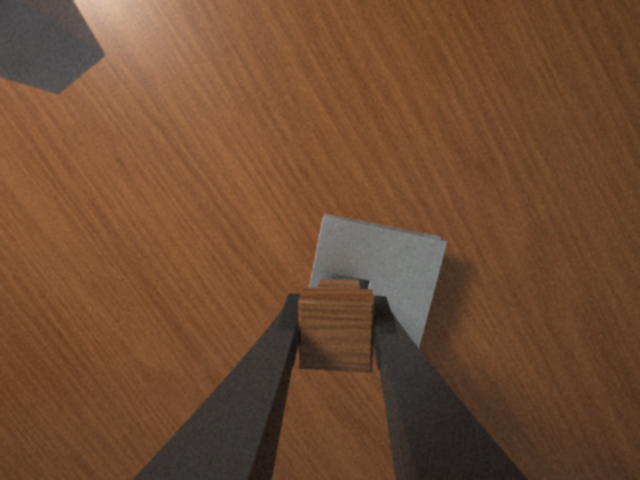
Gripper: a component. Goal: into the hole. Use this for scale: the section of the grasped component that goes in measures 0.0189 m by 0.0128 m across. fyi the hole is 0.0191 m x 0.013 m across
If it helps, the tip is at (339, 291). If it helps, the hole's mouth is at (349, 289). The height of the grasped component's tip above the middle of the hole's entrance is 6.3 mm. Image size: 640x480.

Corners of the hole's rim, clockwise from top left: (333, 273), (370, 281), (364, 304), (328, 297)
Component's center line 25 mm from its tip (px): (337, 309)
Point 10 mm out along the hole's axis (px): (350, 296)
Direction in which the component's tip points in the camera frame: [0.08, -0.17, 0.98]
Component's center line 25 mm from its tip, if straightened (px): (339, 310)
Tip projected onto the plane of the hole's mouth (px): (339, 287)
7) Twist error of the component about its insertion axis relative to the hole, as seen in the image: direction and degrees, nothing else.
counterclockwise 11°
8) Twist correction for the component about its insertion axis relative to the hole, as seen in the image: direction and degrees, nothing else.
clockwise 11°
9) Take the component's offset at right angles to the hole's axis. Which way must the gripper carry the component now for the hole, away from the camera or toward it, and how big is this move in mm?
Away from the camera, 1 mm.
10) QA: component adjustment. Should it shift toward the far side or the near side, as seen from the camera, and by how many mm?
Far side, 1 mm
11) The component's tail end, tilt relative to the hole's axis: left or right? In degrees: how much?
2° left
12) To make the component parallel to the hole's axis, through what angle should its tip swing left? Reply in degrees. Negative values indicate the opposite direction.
2
